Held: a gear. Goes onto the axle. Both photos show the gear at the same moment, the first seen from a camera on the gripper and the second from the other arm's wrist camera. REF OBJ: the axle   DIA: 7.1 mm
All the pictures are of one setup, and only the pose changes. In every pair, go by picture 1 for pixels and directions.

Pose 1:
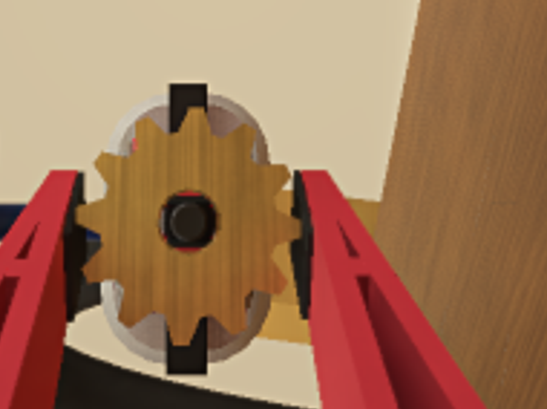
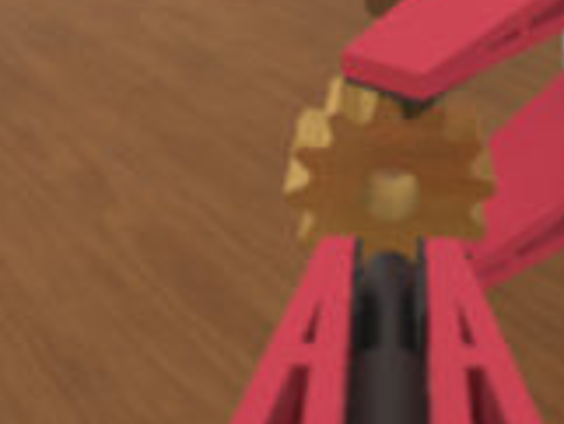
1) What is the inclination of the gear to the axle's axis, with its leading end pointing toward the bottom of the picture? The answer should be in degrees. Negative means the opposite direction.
0
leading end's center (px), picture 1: (189, 222)

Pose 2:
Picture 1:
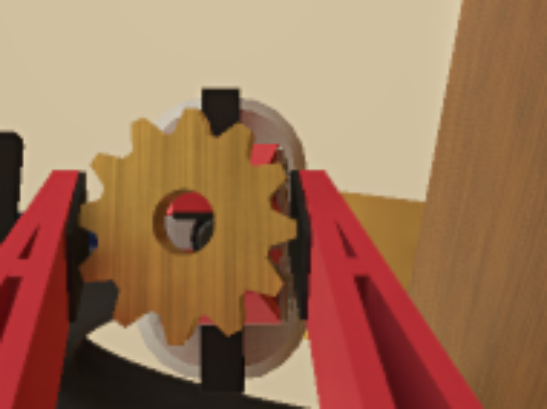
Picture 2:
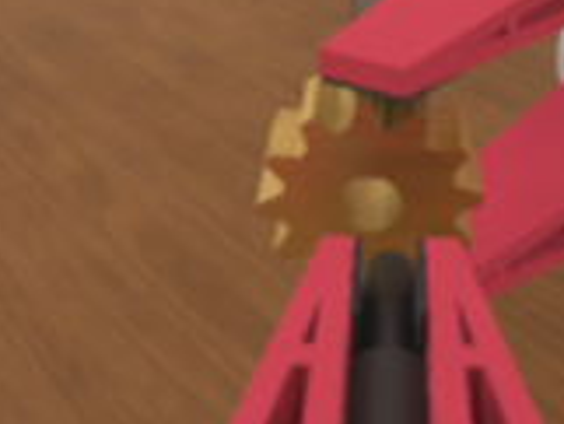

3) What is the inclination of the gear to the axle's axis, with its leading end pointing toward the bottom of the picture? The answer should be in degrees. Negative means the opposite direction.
0
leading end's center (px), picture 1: (194, 221)

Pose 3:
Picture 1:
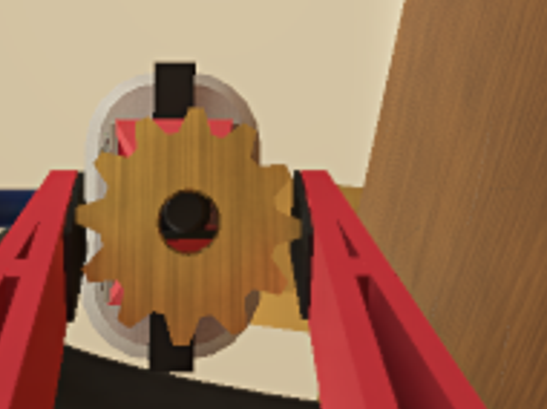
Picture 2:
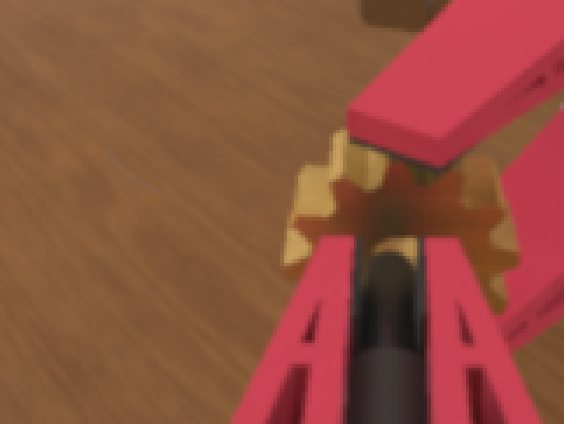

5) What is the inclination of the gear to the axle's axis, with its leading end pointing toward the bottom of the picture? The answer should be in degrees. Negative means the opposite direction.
1
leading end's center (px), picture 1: (189, 222)
